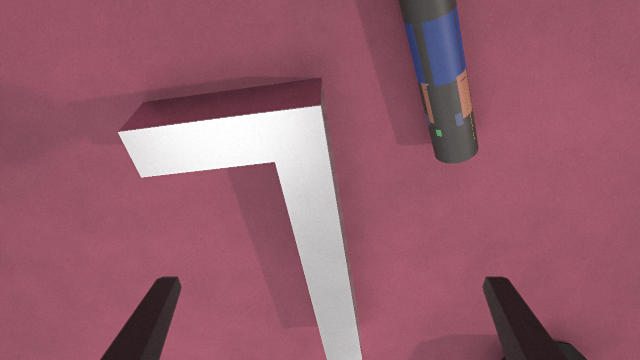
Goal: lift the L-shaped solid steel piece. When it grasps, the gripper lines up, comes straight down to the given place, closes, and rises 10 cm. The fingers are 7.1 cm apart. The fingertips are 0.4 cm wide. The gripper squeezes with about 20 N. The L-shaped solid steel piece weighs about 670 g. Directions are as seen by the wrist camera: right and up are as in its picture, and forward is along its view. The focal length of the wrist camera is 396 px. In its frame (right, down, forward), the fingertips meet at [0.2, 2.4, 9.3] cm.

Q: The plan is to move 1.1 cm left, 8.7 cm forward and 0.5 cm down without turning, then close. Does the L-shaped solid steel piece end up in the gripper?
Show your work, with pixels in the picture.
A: Open fingertips: [224, 243] and [380, 242]
Their height above the table: 0.9 cm
Way in: clear.
The fingers overlap it by 1.4 cm from their tips.
Width at the pads: 1.8 cm
Once gripped, the pads press on it head-on.
Weight: about 670 g
Center of mass: [300, 224], 1.6 cm horizontally from the middle of where it's gripped
The pads can hold that.
Answer: Yes
